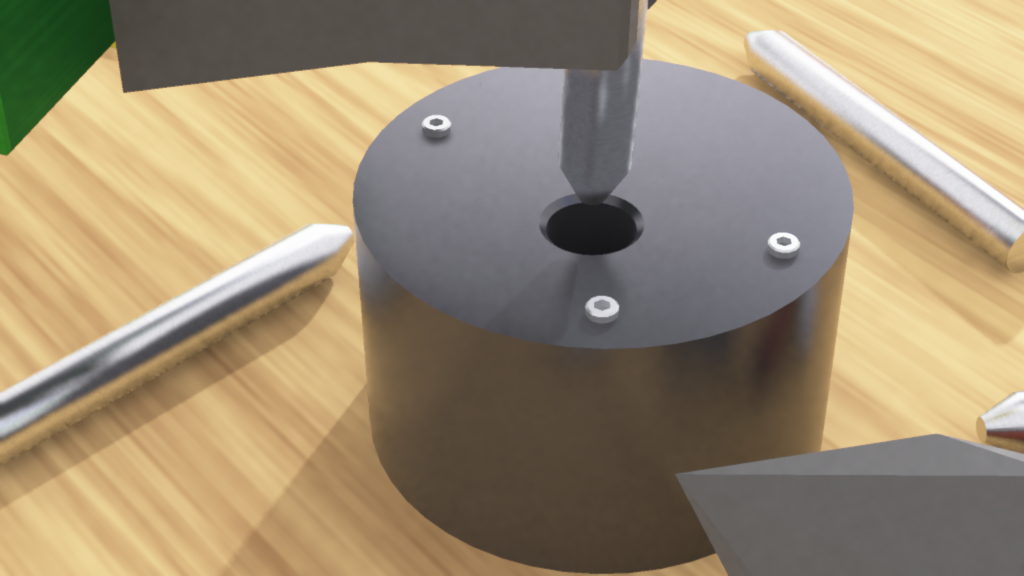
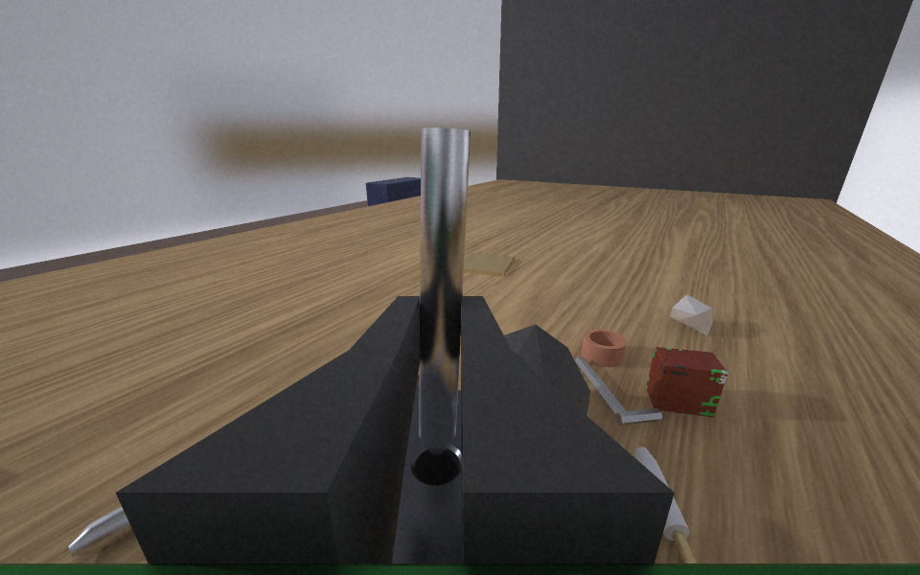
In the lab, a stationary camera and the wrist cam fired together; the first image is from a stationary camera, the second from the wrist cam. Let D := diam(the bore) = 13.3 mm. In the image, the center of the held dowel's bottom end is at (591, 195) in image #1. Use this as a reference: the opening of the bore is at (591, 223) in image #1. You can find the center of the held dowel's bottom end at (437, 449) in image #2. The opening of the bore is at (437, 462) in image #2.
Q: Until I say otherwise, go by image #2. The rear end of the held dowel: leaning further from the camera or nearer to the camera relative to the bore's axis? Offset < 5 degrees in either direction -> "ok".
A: ok

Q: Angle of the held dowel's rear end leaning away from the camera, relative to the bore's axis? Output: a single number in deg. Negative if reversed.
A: 3

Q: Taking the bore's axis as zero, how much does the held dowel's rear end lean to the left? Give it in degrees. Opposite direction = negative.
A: -3

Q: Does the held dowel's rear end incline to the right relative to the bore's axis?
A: Yes

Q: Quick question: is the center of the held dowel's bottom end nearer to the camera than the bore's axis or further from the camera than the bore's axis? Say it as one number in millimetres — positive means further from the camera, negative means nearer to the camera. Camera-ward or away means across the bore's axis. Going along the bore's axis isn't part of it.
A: 0.0
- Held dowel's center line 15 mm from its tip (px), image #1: (599, 112)
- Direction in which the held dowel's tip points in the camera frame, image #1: [-0.04, 0.74, 0.68]
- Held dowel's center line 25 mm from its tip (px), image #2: (439, 373)
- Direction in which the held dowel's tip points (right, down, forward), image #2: [-0.04, 0.95, 0.32]
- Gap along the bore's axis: 4.9 mm
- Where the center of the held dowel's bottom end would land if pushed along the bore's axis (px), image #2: (437, 462)
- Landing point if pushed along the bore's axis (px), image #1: (591, 223)
